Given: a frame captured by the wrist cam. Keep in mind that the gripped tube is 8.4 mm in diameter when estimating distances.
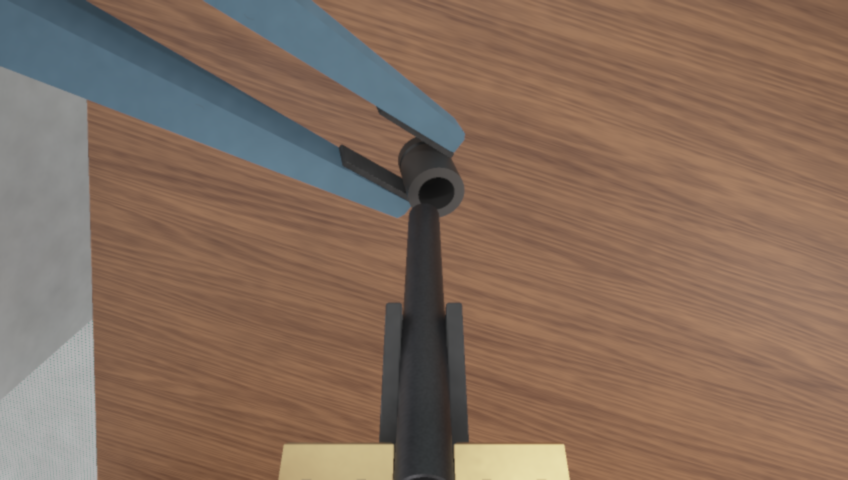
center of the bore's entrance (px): (436, 193)
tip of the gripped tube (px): (423, 217)
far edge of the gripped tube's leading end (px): (428, 230)
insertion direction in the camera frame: [-0.17, -0.57, 0.81]
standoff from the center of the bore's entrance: 7.8 mm
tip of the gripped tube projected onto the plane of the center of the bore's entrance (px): (419, 202)
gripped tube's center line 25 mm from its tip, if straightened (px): (442, 274)
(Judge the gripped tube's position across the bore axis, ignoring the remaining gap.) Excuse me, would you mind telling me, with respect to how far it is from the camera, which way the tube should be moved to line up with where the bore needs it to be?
Nearer the camera
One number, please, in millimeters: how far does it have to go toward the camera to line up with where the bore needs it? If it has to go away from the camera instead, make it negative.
+0.9 mm
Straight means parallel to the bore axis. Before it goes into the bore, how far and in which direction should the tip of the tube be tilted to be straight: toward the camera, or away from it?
7.6° toward the camera
